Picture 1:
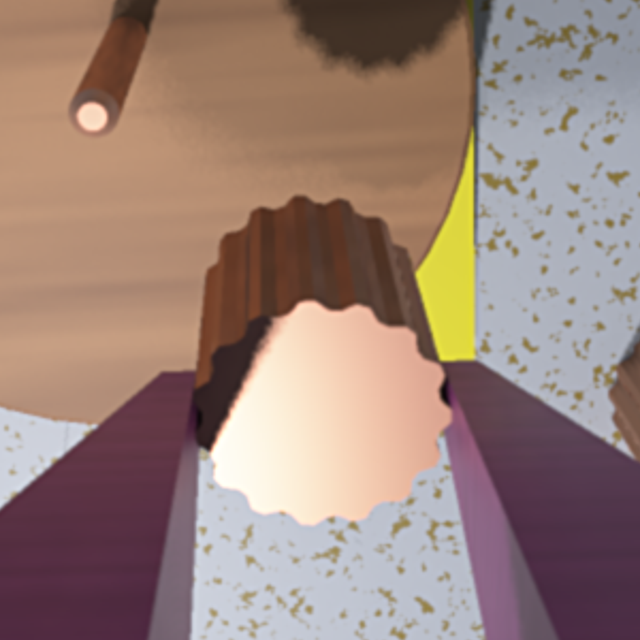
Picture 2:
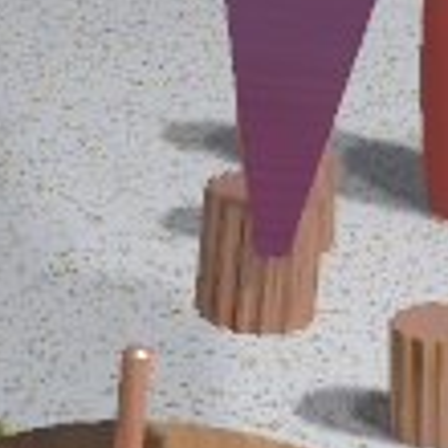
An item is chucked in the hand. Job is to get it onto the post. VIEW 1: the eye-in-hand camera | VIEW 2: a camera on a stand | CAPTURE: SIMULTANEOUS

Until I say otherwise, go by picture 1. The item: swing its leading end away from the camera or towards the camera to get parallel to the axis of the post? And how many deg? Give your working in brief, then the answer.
Leading end at [310, 293]
20 mm back along its center line: [319, 396]
If it were straight, that would be at [319, 396]
The difference has a component of 0.0 px away from the camera
At about 10.08 px/mm, that's 0.0 / 10.08 = 0.0 mm
Its tail end leans asin(0.0 / 20) = 0° that way
Final answer: 0°
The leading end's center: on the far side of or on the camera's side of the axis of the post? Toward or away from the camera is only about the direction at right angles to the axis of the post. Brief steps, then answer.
Picture 1: leading end at [310, 293], post at [92, 116]
Picture 2: leading end at [254, 312], post at [136, 347]
Let g be the gap along the axis, d the offset away from picture 1's camera, and s the offset to the right in picture 1
s ≈ 23.6 mm
In picture 1 it looks 7.8 mm out along the axis: 0.34 g + 0.9 d - 0.28 s = 7.8
In picture 2 it looks 8.1 mm out along the axis: 0.92 g - 0.08 d + 0.39 s = 8.1
Solving: g = 0.2 mm, d = 15.9 mm
Final answer: Far side
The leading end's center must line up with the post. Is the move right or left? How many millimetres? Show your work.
Leading end at [310, 293], post at [92, 116]
Gap along the axis ≈ 0.2 mm
Pushed straight on, it lands at [309, 292]
Its miss has a component of 236.1 px right
Scale that way ≈ 10.0 px/mm
Offset = 236.1 / 10.0 = 23.6 mm
Final answer: 23.6 mm left
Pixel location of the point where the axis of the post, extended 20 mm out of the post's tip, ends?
[60, 192]
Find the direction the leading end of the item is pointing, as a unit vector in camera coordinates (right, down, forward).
[0.04, -0.35, 0.94]
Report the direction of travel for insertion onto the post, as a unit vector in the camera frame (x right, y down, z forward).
[0.04, -0.35, 0.94]
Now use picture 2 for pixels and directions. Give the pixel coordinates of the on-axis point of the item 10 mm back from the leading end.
[259, 260]
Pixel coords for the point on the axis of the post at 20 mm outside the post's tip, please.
[146, 239]
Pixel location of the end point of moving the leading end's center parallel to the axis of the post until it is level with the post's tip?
[253, 312]
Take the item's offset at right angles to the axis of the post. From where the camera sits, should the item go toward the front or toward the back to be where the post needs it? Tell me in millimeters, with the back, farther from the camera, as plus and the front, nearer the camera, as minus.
-20.5 mm
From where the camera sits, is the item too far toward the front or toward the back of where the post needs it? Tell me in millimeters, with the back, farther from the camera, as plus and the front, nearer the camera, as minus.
+20.5 mm
